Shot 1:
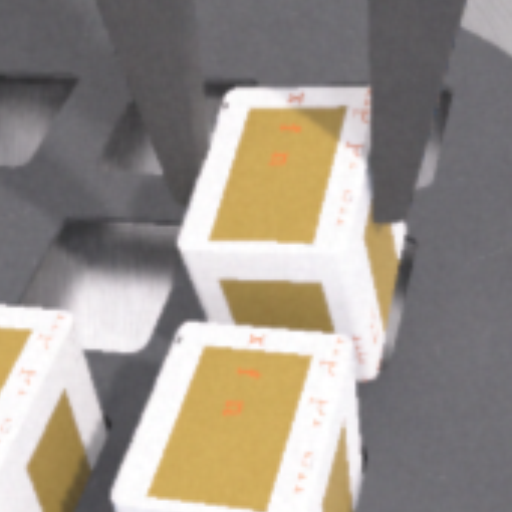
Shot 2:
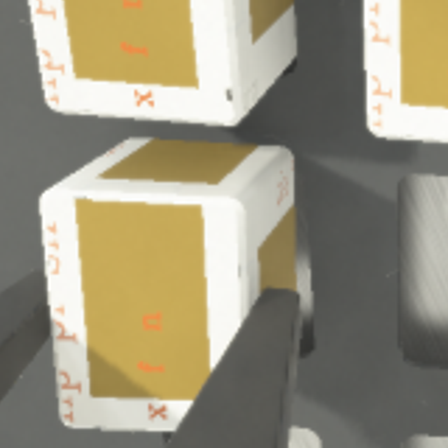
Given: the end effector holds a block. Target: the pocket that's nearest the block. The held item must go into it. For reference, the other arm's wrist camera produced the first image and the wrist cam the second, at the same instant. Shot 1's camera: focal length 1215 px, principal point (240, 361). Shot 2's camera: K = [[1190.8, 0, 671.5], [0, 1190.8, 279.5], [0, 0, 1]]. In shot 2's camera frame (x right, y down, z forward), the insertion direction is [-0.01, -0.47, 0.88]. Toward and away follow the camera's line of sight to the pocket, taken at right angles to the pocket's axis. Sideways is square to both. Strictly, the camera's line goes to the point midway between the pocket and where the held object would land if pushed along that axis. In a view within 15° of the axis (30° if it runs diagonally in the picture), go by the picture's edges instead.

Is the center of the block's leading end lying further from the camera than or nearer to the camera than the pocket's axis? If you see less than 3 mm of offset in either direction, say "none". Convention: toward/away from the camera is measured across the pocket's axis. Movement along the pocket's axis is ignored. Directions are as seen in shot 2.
Nearer
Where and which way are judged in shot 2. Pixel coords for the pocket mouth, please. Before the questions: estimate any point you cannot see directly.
(224, 261)
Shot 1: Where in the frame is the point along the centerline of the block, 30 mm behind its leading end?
(288, 188)
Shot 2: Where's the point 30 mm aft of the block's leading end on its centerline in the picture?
(161, 303)
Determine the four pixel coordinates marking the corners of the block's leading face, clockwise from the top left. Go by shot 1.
(271, 227), (401, 229), (372, 379), (231, 372)
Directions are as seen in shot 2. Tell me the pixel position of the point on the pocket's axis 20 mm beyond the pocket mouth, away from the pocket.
(186, 315)
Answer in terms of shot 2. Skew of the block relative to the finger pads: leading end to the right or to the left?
Left
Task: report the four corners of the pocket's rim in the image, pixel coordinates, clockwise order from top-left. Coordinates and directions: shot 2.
(123, 151), (303, 165), (315, 360), (150, 349)
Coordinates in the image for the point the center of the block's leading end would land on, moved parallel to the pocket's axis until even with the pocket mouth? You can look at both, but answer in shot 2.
(221, 236)
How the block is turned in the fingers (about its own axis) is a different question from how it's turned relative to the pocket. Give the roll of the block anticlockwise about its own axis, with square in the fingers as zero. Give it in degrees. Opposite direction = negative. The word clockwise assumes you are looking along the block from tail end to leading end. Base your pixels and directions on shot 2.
1
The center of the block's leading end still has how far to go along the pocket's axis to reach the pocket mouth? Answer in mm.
4 mm
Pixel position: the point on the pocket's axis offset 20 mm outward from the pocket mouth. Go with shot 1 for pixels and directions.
(317, 214)
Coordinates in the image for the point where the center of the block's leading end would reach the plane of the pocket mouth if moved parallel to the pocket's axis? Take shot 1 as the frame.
(320, 314)
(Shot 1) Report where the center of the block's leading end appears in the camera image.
(318, 298)
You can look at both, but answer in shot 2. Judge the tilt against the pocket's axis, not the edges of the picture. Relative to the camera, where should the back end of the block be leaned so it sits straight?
Away from the camera
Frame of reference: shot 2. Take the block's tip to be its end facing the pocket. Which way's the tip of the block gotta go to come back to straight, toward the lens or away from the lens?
Toward
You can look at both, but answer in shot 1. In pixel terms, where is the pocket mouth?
(325, 296)
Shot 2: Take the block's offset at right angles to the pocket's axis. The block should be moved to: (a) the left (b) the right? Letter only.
b
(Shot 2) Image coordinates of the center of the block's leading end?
(214, 245)
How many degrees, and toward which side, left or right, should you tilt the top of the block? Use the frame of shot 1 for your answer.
6 degrees, right
